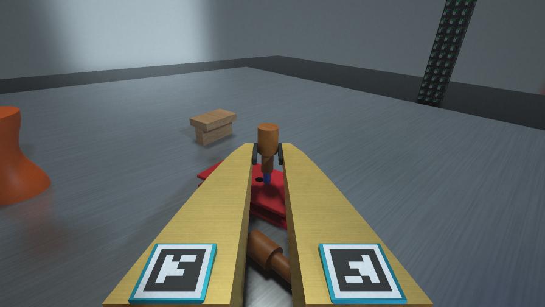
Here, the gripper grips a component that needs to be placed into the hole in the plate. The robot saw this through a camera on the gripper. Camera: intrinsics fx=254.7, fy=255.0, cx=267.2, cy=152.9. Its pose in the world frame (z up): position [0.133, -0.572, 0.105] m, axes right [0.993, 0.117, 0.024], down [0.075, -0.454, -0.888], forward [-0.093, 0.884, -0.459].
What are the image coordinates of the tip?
[266, 181]
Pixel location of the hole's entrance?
[259, 179]
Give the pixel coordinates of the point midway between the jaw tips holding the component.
[267, 145]
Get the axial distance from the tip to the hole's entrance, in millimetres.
2
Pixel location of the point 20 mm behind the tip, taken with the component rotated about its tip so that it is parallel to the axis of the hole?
[267, 154]
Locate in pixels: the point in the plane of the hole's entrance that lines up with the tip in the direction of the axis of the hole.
[266, 184]
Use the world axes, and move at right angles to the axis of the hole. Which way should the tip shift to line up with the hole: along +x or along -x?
-x
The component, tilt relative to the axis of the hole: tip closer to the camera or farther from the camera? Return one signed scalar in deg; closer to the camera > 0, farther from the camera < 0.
0.0
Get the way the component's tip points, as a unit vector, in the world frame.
[0.00, 0.00, -1.00]
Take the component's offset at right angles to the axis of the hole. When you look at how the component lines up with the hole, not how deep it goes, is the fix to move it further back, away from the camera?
Yes
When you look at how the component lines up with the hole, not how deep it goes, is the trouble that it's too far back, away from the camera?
No
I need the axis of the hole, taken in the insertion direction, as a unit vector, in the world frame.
[0.00, 0.00, -1.00]
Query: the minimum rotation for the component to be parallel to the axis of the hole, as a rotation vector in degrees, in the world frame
[0, 0, 0]
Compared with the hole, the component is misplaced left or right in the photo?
Right
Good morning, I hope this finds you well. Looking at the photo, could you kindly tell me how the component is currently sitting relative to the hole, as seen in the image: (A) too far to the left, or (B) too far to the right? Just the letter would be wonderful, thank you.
B
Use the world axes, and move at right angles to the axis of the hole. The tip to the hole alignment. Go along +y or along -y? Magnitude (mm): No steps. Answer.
5 mm +y
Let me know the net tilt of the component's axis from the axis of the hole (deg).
0.0
